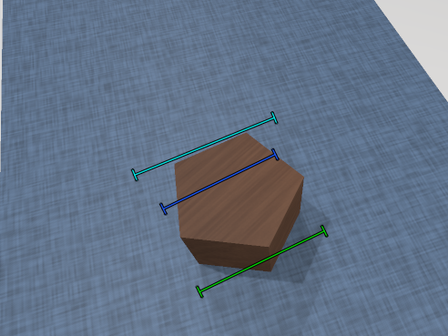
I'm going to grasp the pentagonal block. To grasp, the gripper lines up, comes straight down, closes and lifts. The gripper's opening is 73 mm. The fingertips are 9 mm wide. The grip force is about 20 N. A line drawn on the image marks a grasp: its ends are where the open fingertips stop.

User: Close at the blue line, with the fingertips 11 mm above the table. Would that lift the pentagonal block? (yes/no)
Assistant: yes
